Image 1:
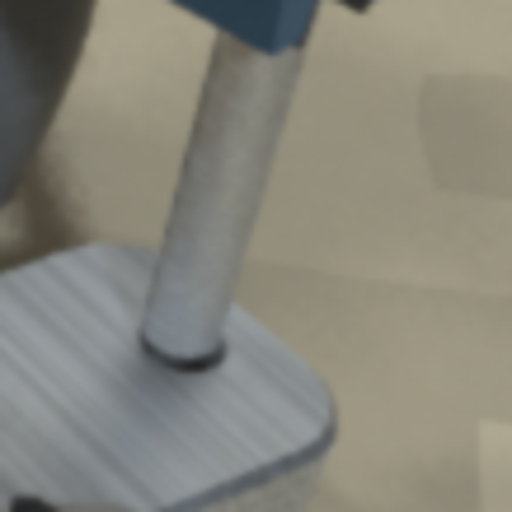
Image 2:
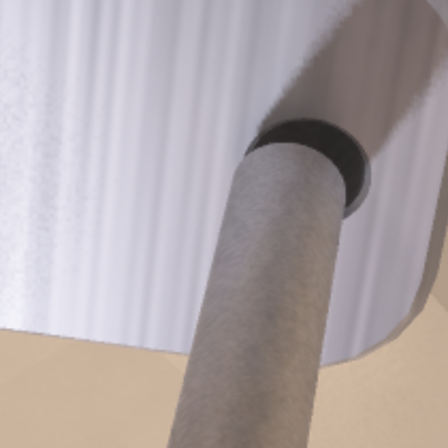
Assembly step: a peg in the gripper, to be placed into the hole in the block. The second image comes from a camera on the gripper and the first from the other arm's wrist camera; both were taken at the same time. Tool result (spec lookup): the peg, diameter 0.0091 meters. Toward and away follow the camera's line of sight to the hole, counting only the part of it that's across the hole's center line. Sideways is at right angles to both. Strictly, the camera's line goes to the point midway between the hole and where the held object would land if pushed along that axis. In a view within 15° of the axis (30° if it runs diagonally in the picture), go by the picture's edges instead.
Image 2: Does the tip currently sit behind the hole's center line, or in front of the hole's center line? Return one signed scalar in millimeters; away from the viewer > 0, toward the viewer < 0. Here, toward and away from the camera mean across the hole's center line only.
0.2

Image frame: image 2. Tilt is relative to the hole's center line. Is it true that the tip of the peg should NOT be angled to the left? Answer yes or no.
no

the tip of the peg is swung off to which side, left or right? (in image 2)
right

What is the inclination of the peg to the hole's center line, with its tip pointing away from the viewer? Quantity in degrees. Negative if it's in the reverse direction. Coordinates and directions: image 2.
-0.3

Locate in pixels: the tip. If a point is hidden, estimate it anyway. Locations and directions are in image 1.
(180, 330)

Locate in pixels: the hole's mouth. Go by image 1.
(182, 342)

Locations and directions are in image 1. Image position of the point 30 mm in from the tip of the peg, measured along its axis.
(236, 132)

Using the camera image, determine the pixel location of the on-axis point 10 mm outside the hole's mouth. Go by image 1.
(201, 280)

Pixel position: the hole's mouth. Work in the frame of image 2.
(306, 173)

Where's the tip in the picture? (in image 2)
(288, 191)

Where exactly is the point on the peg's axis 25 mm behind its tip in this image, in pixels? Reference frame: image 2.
(249, 385)

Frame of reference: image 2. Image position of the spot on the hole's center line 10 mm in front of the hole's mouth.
(298, 243)

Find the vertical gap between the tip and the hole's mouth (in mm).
2.7 mm

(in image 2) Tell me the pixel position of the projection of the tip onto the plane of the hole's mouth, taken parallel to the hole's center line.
(291, 173)

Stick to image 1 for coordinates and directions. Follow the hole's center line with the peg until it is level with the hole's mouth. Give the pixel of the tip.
(175, 347)
